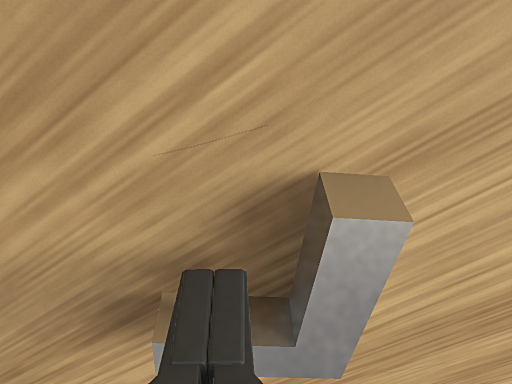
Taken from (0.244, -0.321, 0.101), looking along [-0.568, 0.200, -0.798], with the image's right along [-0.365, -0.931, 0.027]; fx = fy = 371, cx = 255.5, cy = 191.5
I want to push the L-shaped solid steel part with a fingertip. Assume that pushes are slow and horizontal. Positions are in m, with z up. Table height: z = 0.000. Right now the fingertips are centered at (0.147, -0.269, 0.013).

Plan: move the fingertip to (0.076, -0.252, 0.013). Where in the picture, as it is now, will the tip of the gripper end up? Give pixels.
(246, 380)

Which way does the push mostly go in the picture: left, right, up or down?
down

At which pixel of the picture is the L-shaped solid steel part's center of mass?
(288, 307)

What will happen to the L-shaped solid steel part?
It slides, and turns counterclockwise by about 40° (seen from above).

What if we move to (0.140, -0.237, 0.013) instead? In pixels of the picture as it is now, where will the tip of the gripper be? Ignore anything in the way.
(149, 316)

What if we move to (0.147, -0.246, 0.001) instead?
(165, 276)
